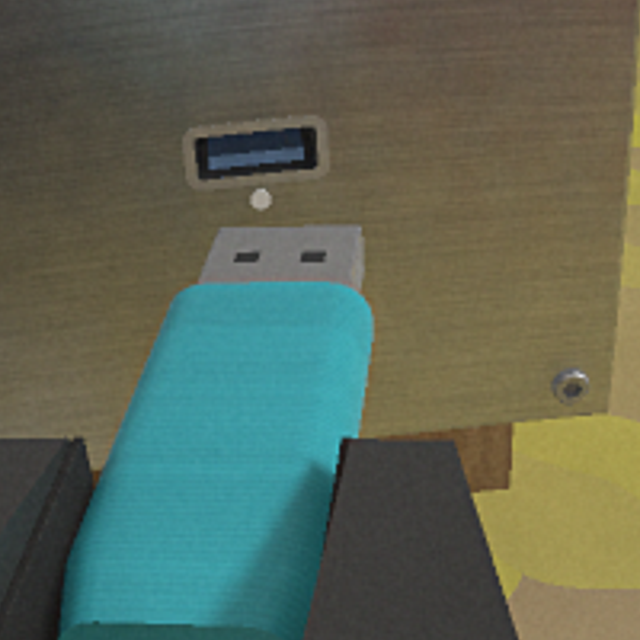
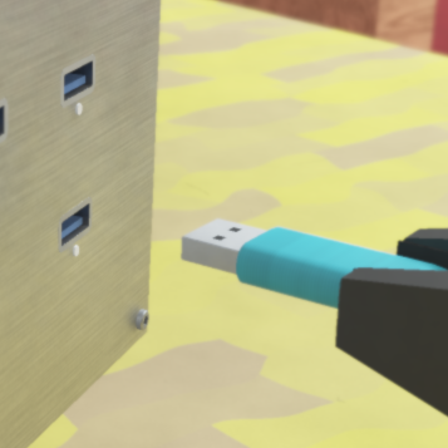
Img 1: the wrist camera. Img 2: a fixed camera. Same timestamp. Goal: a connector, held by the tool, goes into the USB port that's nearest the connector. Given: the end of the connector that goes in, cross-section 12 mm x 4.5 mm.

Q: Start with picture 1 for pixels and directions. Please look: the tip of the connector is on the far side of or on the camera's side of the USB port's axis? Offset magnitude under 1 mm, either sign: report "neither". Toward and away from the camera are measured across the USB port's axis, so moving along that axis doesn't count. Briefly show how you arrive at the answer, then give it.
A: Picture 1: tip at [291, 249], USB port at [256, 153]
Picture 2: tip at [199, 238], USB port at [75, 224]
Let g be the gap along the axis, d the offset away from picture 1's camera, and s the offset to the right in picture 1
s ≈ 1.7 mm
In picture 1 it looks 8.5 mm out along the axis: 0.39 g + 0.92 d - 0.02 s = 8.5
In picture 2 it looks 22.0 mm out along the axis: 0.92 g + 0.17 d + 0.35 s = 22.0
Solving: g = 23.4 mm, d = -0.6 mm
Answer: neither
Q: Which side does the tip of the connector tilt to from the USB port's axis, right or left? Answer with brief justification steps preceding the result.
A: Tip at [291, 249]
30 mm back along its center line: [230, 466]
If it were straight, that would be at [331, 464]
The difference has a component of 100.2 px left
At about 15.73 px/mm, that's 100.2 / 15.73 = 6.4 mm
Its tail end leans asin(6.4 / 30) = 12° that way, so its tip points right
Answer: Right
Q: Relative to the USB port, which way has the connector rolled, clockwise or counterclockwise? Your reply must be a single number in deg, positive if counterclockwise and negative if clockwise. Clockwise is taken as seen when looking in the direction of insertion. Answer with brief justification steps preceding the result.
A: Across its tip, its midline runs from [221, 250] to [363, 248]
Matched to the USB port, that would run from [221, 250] to [363, 249]
So it's rolled about 0°
Answer: 0
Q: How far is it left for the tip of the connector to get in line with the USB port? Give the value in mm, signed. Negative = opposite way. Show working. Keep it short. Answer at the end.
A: Tip at [291, 249], USB port at [256, 153]
Gap along the axis ≈ 23.4 mm
Pushed straight in, it lands at [272, 144]
Its miss has a component of 17.1 px right
Scale that way ≈ 10.02 px/mm
Offset = 17.1 / 10.02 = 1.7 mm
Answer: 1.7
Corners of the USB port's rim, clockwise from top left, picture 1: [193, 138], [315, 125], [318, 168], [198, 181]
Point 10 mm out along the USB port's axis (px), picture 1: [262, 193]
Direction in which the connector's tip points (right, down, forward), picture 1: [0.09, -0.67, 0.74]
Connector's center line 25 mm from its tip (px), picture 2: [325, 271]
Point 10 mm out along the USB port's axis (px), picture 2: [125, 233]
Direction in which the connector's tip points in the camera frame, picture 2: [-0.79, -0.23, 0.56]
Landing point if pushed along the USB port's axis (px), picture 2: [79, 218]
